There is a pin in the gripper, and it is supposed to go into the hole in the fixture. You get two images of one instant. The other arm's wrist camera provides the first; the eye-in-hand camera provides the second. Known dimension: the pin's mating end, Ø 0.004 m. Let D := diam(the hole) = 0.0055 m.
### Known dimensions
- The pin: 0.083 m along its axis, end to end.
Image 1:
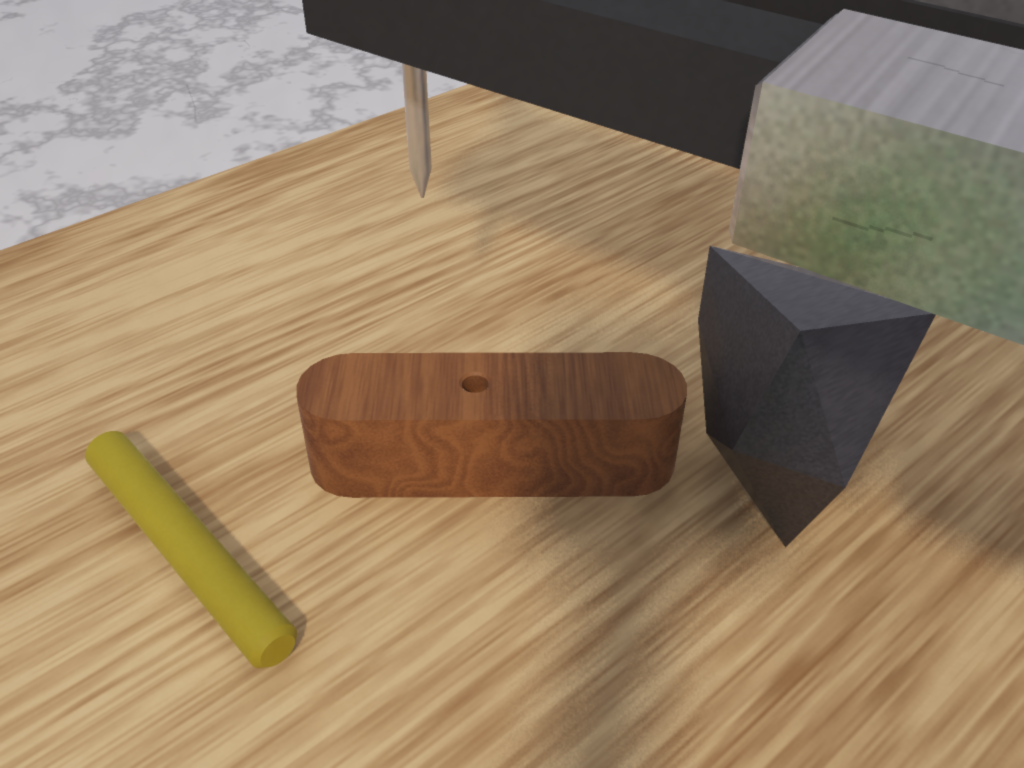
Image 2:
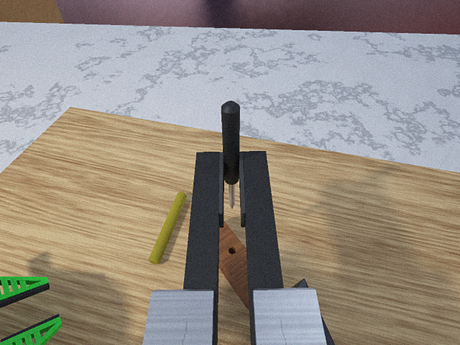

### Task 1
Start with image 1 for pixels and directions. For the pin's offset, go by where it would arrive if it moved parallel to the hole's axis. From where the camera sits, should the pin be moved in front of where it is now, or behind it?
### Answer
in front

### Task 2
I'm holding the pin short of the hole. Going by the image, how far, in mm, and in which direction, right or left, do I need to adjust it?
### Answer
8.6 mm, right
